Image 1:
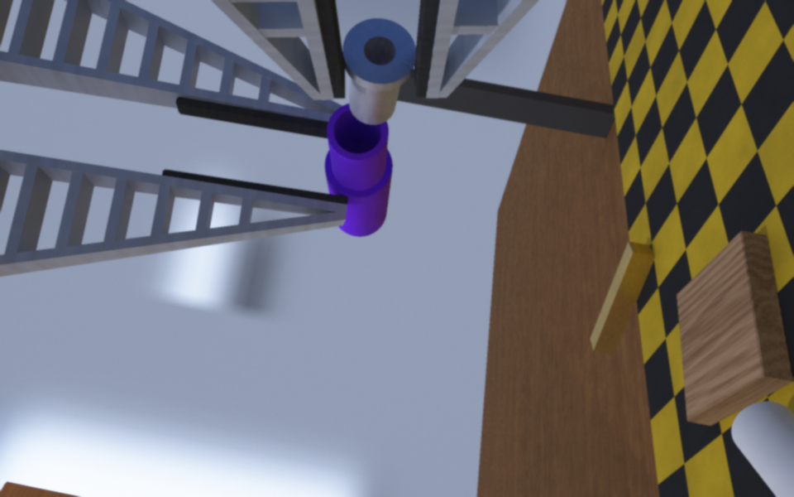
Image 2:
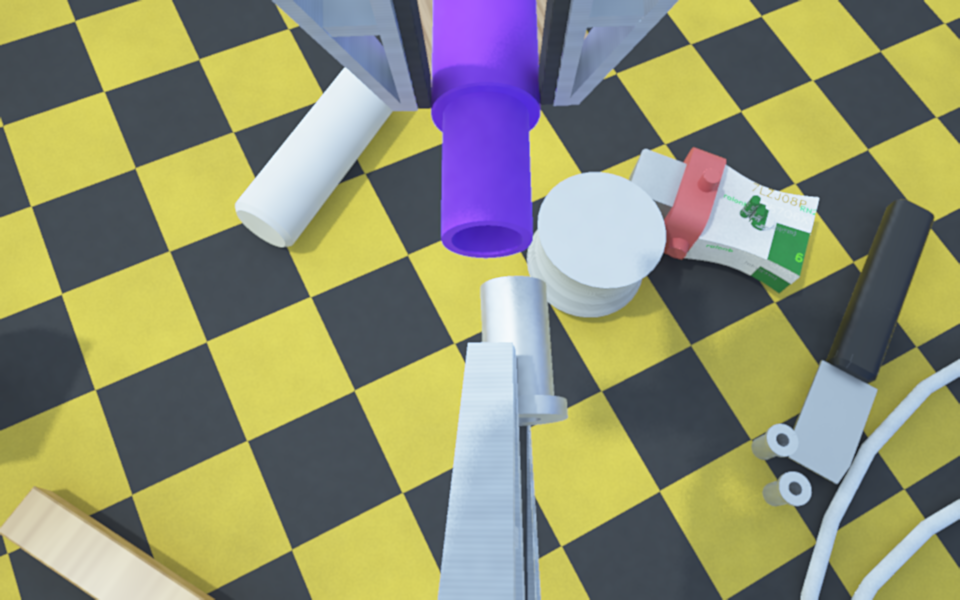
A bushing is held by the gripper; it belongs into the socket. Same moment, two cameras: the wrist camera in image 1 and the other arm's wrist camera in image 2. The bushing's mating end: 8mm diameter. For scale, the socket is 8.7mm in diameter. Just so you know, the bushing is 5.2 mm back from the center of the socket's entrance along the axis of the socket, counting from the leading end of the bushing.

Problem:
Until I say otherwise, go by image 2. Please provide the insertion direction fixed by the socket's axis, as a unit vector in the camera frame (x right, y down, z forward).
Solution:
[-0.01, -0.94, 0.33]

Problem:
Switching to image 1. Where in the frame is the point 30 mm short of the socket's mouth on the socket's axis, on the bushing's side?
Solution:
(355, 37)

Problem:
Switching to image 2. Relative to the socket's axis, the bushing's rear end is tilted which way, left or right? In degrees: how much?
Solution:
right, 1.9°

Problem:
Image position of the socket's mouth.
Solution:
(487, 240)

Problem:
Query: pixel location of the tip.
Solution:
(513, 286)

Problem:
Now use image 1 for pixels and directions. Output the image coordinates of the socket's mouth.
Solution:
(357, 130)

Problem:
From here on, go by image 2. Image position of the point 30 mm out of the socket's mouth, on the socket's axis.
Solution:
(489, 496)

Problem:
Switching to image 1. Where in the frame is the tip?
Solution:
(372, 103)

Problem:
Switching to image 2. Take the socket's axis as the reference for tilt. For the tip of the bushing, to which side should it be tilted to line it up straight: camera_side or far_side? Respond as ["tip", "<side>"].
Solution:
["tip", "far_side"]

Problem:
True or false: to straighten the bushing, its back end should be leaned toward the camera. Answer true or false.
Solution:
true

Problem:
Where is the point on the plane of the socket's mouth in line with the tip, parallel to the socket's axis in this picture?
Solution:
(512, 247)

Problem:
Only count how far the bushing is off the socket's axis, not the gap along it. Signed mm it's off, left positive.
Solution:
-3.1 mm

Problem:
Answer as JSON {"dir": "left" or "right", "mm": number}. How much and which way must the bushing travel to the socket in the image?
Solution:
{"dir": "left", "mm": 3.1}

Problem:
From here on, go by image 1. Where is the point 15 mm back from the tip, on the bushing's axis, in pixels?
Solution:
(379, 55)

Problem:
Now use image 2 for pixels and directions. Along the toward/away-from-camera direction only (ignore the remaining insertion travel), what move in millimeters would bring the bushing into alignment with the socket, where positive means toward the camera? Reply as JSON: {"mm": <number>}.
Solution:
{"mm": 2.3}

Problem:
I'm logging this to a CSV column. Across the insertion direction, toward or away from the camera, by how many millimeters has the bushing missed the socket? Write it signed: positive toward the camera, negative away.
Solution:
-2.3

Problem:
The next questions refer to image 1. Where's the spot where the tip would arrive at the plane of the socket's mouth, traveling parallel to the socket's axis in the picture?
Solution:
(372, 116)
